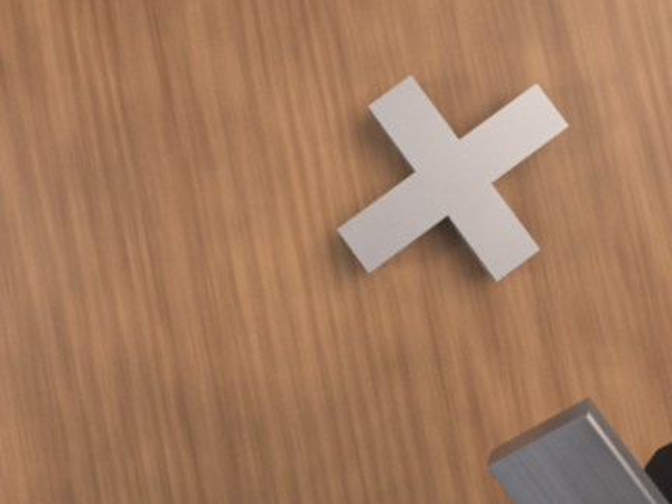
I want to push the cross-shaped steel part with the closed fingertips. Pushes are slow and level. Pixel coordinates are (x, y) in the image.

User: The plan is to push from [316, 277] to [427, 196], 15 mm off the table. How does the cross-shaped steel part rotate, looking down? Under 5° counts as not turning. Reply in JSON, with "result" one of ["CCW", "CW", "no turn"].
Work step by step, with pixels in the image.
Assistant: In the image, it goes mostly right.
The center of mass is at [451, 178].
The push's line passes through the center of mass.
Pushing right, through the center of mass, slides it with almost no turn.
Answer: {"result": "no turn"}
